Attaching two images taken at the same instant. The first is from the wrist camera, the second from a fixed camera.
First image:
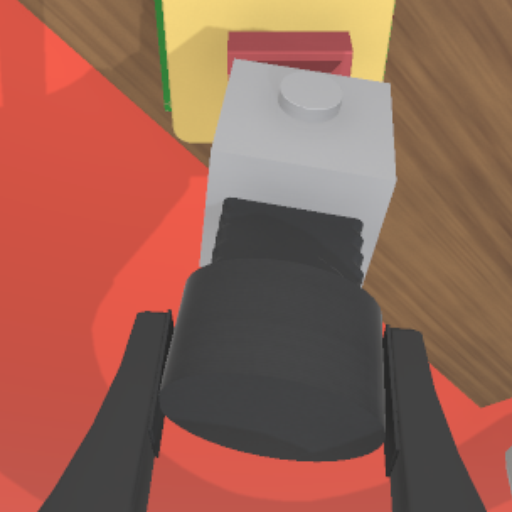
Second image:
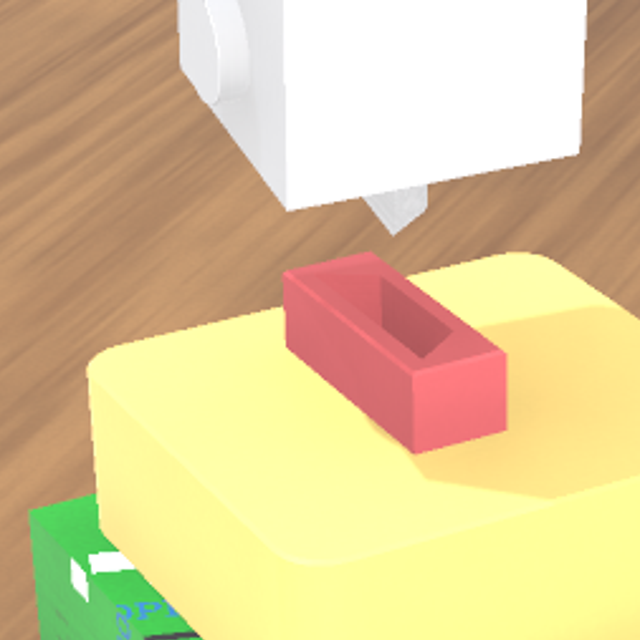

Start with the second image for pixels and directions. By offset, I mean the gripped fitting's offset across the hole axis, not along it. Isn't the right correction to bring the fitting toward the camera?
Yes
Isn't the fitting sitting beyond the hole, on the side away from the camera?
Yes
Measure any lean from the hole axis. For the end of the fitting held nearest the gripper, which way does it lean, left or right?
right
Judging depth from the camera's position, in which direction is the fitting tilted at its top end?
Toward the camera's position
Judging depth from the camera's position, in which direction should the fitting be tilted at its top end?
Away from the camera's position
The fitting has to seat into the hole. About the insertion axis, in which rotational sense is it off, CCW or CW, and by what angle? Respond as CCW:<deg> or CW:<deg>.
CW:6
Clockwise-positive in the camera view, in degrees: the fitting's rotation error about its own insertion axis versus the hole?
6°
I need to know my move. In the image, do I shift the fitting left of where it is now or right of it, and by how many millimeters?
Right of it, 1.4 mm
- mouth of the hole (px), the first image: (289, 71)
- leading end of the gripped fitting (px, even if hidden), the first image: (302, 106)
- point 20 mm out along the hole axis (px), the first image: (293, 123)
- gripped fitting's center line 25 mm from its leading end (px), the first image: (294, 179)
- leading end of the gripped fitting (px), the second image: (375, 180)
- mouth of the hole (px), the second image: (391, 308)
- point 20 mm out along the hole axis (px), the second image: (386, 135)
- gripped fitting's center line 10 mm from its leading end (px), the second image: (375, 97)
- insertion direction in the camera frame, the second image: [0.03, 0.86, 0.50]
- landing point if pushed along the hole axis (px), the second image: (378, 301)
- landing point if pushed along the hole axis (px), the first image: (299, 70)
